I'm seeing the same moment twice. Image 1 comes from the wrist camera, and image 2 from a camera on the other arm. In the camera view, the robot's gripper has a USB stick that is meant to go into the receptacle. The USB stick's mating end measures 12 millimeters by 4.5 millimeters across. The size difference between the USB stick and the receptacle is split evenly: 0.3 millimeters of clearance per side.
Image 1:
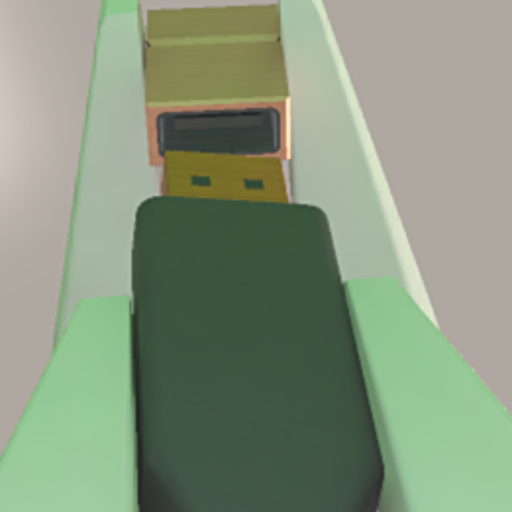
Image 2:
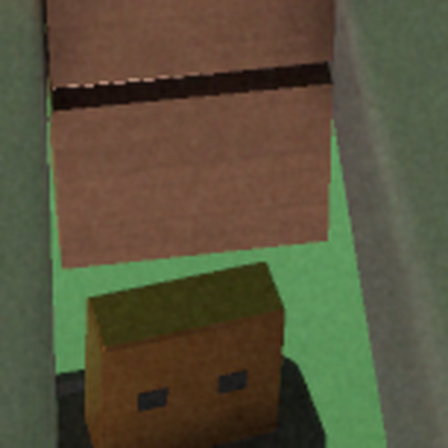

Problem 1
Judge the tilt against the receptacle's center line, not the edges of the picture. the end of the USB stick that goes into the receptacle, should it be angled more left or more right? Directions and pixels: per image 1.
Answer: right
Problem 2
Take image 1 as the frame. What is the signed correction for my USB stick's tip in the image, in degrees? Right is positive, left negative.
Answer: 2°
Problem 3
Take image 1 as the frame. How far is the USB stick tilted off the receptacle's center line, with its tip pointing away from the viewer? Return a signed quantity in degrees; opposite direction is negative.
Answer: 1
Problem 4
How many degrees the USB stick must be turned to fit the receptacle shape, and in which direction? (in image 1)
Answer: 9° counterclockwise
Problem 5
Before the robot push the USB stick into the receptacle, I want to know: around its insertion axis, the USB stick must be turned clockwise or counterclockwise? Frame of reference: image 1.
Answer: Counterclockwise
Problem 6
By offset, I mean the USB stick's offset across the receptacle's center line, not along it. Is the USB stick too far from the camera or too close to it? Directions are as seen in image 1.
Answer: Too close to the camera, by 2 mm.
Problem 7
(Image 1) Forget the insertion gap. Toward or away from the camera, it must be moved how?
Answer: Away from the camera
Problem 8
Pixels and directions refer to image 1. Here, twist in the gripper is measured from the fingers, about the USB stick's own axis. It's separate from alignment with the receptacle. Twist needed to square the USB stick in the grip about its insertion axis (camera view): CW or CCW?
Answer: CCW
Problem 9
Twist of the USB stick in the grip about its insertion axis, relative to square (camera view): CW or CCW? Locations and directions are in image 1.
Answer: CW
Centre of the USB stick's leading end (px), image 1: [220, 171]
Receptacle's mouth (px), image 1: [218, 133]
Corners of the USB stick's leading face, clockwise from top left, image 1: [164, 149], [281, 156], [275, 193], [160, 186]
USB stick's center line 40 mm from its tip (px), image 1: [253, 436]
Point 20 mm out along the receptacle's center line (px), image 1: [224, 240]
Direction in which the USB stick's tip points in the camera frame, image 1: [-0.08, -0.49, 0.87]
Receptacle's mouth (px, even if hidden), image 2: [187, 208]
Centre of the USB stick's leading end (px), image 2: [185, 303]
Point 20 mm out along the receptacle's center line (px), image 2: [190, 426]
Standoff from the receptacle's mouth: 11 mm
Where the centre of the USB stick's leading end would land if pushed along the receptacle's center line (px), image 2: [184, 184]
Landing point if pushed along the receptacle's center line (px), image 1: [217, 118]
